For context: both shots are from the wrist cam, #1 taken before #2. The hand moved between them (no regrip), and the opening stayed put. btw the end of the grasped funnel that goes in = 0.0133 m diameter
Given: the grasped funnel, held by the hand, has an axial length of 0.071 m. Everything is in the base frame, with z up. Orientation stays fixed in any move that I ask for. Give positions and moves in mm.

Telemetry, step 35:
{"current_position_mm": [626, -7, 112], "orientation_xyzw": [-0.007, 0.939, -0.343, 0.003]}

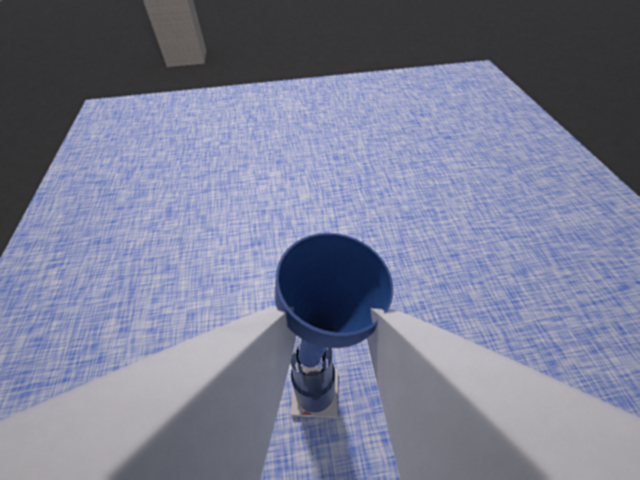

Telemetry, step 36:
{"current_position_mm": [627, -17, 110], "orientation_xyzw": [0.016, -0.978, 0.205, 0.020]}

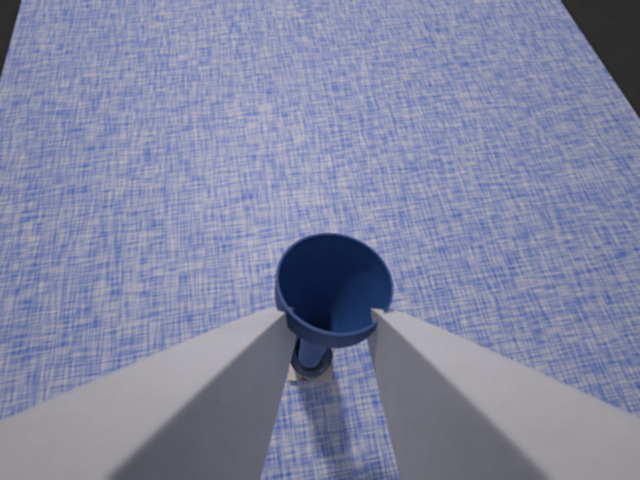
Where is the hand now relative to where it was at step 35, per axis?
[1, -10, -2]
